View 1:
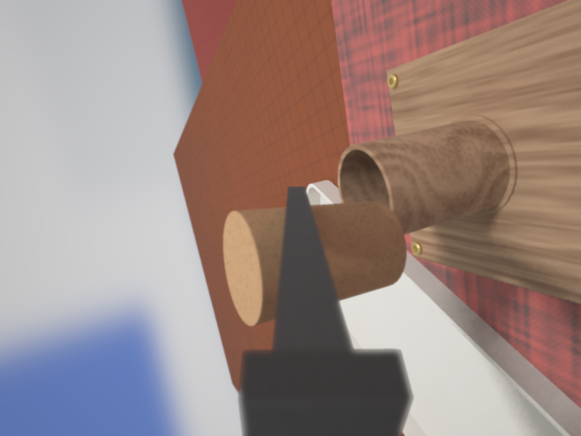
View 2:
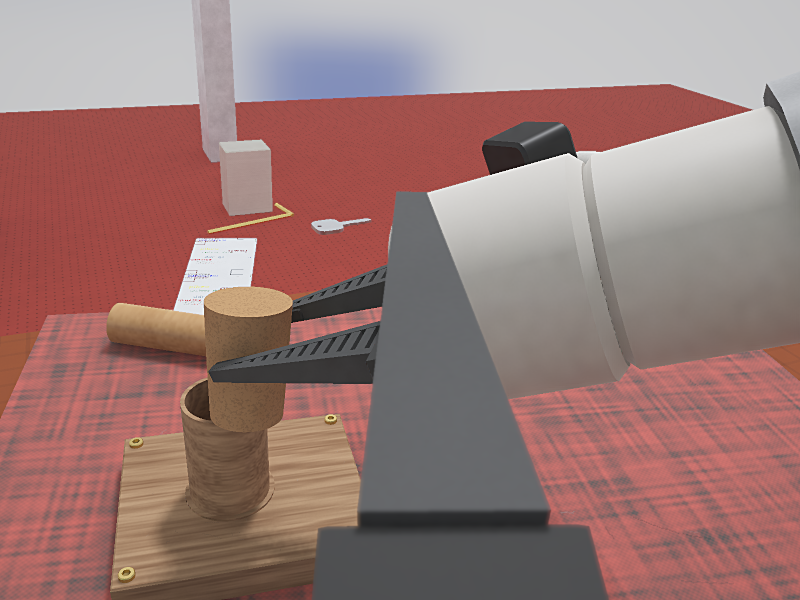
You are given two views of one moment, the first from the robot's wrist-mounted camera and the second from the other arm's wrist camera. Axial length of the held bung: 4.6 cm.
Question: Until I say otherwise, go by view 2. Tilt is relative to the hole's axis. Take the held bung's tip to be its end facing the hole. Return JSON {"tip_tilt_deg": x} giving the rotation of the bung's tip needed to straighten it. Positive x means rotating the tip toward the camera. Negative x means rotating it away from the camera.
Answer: {"tip_tilt_deg": -8}
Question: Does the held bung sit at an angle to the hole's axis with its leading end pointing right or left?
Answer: left
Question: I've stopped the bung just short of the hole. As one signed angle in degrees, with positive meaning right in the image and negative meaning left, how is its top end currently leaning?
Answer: 4°
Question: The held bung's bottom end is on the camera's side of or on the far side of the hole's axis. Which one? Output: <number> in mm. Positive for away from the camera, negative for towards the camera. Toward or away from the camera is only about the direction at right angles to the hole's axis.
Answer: -15
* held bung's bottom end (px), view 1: (377, 243)
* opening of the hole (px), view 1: (362, 194)
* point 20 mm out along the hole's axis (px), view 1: (308, 208)
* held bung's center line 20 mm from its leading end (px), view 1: (323, 253)
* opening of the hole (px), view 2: (223, 397)
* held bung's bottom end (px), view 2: (247, 413)
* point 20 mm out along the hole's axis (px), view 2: (220, 355)
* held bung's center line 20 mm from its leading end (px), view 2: (247, 366)
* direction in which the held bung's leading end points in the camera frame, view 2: [-0.08, 0.94, 0.34]
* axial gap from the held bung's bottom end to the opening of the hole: 2 mm
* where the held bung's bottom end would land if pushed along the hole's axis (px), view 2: (247, 418)
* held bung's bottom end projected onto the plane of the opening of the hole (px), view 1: (383, 242)
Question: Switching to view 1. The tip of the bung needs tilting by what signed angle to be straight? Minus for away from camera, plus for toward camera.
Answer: +6°
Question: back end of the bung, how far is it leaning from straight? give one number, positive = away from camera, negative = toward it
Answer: -6°
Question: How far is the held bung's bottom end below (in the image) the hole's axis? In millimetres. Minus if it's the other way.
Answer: +17
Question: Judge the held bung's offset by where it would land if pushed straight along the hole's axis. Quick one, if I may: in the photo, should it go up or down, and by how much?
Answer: Up, 17 mm
